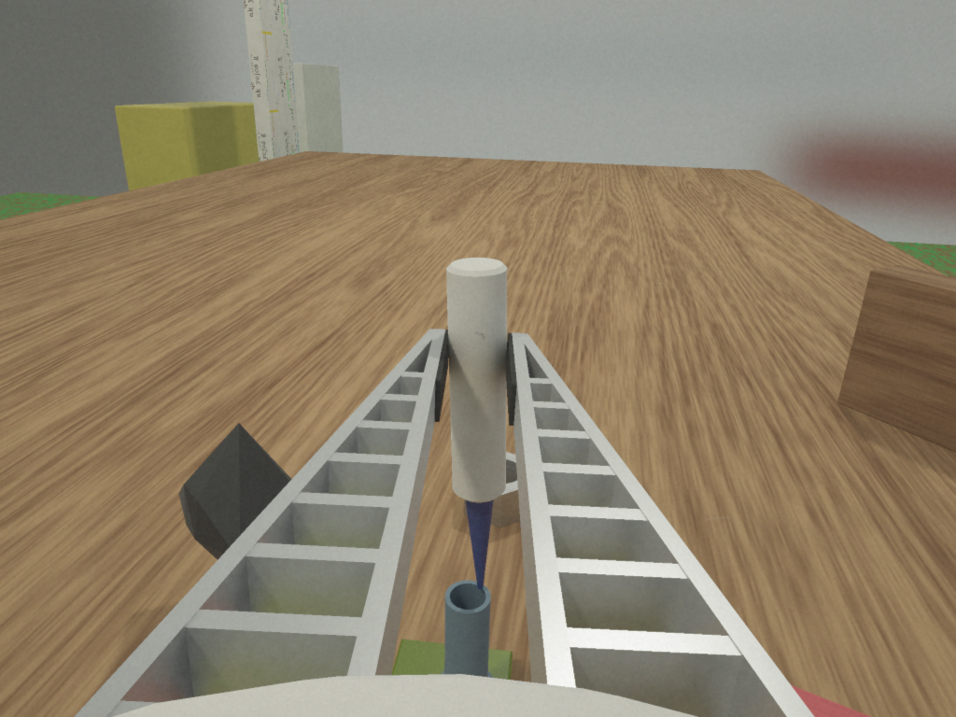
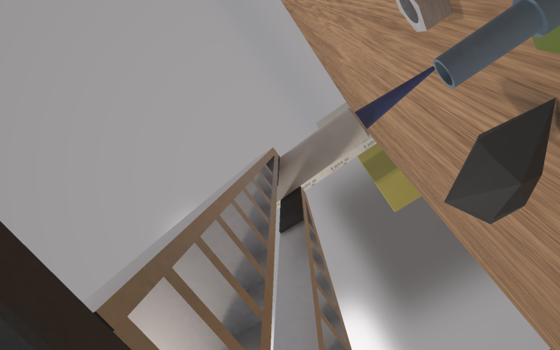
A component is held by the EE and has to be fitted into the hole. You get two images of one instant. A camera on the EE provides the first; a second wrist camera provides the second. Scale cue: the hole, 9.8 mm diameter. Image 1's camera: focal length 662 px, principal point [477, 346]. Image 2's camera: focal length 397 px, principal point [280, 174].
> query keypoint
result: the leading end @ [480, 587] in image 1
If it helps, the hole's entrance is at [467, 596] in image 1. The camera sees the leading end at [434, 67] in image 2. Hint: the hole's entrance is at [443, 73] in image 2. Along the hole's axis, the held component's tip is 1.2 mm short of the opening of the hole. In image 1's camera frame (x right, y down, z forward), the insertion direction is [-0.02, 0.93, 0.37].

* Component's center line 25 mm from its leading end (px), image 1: [479, 510]
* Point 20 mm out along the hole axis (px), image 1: [469, 535]
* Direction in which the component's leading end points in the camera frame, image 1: [0.01, 0.93, 0.37]
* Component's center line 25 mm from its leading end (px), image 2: [374, 110]
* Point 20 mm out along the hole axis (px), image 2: [394, 107]
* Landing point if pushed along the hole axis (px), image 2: [437, 65]
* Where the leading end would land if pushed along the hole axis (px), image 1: [480, 591]
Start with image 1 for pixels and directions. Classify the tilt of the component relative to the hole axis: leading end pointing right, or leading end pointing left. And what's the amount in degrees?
1.9 deg right
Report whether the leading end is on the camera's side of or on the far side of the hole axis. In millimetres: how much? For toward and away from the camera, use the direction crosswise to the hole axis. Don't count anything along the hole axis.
2.1 mm to the far side
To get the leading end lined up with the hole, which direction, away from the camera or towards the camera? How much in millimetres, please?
2.1 mm towards
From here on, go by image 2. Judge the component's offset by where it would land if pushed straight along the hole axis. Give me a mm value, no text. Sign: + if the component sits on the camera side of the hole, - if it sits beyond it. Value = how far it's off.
-1.1
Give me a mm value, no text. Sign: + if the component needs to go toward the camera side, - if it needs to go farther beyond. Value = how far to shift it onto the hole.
1.1
